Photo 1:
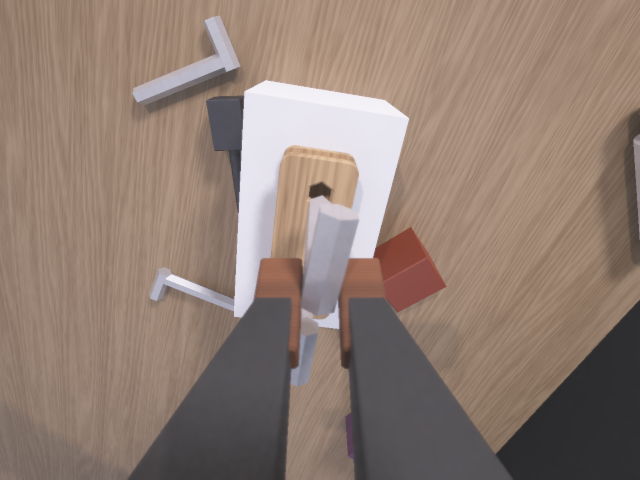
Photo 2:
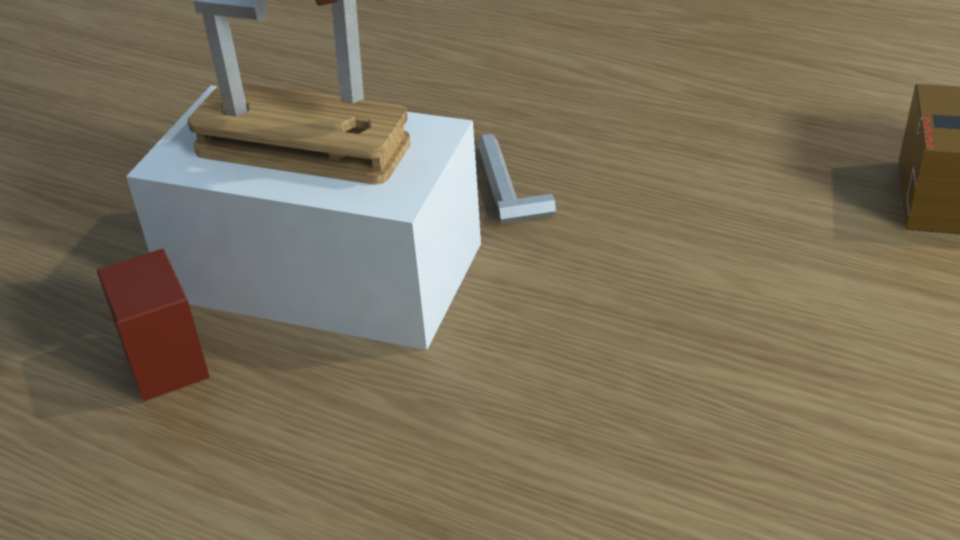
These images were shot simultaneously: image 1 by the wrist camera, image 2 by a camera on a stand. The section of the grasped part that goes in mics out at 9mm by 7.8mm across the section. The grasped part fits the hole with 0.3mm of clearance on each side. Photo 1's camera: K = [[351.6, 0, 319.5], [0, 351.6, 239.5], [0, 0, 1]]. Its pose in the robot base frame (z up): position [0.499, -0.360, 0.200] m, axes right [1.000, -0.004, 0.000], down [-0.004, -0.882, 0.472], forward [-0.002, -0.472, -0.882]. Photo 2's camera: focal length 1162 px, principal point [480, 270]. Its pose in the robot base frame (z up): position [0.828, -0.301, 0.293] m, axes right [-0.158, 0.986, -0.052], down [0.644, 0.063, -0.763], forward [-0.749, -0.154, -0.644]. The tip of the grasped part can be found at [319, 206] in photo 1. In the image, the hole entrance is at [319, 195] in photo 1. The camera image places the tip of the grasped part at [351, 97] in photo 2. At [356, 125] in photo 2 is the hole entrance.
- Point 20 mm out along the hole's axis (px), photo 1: [319, 216]
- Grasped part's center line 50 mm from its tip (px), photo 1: [320, 281]
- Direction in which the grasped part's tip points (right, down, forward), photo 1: [-0.01, -0.43, 0.90]
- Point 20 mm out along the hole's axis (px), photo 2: [349, 75]
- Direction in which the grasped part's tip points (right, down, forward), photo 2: [0.00, 0.76, 0.66]
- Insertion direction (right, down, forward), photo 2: [0.05, 0.76, 0.64]
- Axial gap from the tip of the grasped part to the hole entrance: 11.1 mm
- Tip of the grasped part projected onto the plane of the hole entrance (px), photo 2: [355, 125]
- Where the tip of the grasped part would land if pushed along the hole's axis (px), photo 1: [319, 195]
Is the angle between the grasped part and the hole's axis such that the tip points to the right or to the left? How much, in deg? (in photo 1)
0°
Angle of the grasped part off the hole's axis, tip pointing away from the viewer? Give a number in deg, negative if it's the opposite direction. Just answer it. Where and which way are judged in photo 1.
3
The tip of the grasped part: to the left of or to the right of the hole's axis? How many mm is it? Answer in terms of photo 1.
0.0 mm
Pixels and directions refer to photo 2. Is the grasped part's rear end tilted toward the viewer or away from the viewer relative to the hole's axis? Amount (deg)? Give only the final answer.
Toward, 1°
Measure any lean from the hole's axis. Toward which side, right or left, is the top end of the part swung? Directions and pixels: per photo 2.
right
